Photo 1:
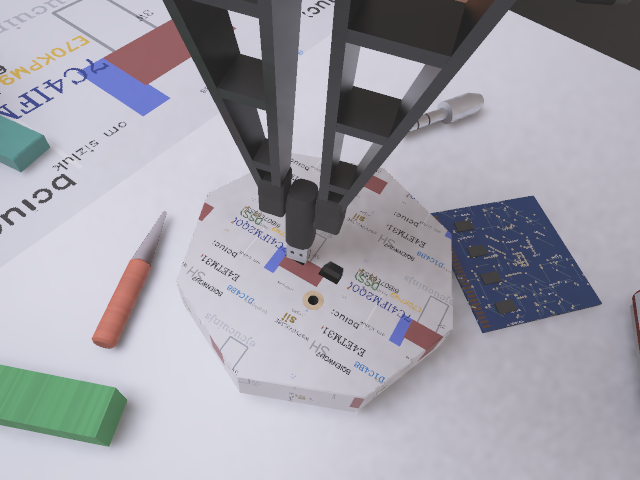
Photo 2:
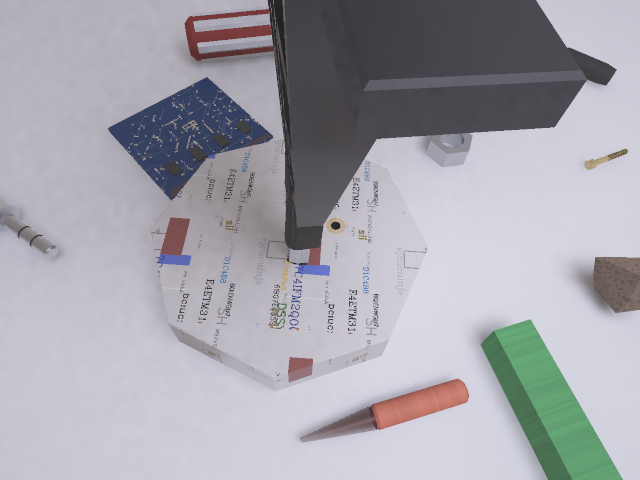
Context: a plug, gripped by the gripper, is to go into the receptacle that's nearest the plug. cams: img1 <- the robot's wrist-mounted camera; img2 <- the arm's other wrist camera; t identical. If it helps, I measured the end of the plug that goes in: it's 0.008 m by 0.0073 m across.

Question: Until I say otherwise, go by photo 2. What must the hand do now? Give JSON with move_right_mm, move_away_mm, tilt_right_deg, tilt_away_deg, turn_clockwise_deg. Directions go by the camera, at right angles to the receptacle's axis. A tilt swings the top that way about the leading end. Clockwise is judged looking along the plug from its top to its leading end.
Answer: {"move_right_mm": 0.0, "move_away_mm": 0.0, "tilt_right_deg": -3, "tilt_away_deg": 0, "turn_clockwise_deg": 12}
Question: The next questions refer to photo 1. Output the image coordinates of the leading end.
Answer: (299,252)
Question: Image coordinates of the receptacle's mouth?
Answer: (299,253)
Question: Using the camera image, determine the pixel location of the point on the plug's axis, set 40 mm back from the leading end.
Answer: (303,192)
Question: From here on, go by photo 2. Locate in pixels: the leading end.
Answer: (297,254)
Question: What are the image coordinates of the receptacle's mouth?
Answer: (297,255)
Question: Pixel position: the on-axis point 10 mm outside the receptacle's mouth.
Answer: (297,241)
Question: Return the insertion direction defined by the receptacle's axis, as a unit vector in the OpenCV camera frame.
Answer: [-0.04, 0.53, 0.85]
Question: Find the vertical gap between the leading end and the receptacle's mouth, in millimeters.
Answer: 0.3 mm
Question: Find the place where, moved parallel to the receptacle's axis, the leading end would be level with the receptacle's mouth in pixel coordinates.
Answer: (297,255)
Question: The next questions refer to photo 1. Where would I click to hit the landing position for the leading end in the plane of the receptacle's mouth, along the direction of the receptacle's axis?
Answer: (299,253)
